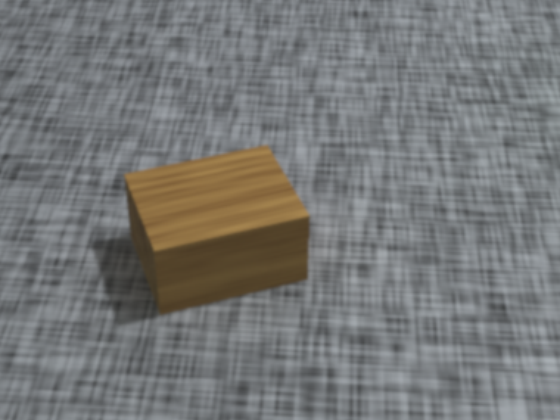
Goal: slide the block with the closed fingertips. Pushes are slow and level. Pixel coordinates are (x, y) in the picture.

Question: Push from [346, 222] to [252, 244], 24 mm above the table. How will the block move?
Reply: It slides, and turns clockwise by about 25° (seen from above).
